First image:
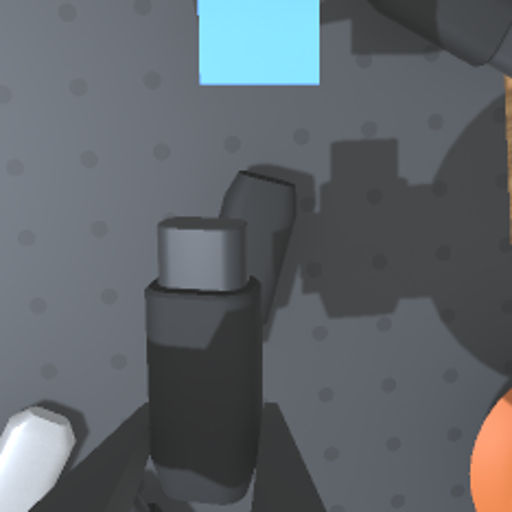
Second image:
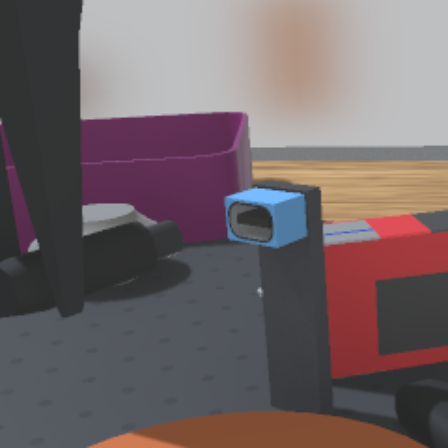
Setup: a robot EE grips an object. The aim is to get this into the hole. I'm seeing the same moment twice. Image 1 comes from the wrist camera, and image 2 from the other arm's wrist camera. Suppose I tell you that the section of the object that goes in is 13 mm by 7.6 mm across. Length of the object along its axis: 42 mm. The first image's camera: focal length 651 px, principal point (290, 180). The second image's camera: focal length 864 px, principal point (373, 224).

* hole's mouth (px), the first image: (257, 83)
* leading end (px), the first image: (202, 222)
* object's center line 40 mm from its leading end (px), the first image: (207, 474)
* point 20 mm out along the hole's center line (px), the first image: (258, 221)
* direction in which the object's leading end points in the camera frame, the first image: [0.00, -0.99, -0.15]
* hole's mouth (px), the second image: (250, 222)
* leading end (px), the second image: (164, 238)
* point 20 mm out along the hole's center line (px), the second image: (188, 243)
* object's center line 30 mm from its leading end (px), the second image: (50, 276)
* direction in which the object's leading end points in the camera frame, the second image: [0.58, -0.24, 0.78]
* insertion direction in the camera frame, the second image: [0.58, -0.24, 0.78]
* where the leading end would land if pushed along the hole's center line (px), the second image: (226, 218)
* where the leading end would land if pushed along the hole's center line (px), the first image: (200, 83)
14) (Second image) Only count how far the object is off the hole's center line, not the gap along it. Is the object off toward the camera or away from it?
away
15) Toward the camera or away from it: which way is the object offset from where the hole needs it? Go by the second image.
Away
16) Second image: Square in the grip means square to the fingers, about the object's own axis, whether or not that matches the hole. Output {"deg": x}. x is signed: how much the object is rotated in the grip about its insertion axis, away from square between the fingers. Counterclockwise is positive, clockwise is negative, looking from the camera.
{"deg": 9}
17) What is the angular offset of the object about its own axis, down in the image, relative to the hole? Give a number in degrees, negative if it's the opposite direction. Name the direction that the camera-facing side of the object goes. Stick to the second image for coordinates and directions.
-17
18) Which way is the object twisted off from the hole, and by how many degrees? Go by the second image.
Counterclockwise, 17°
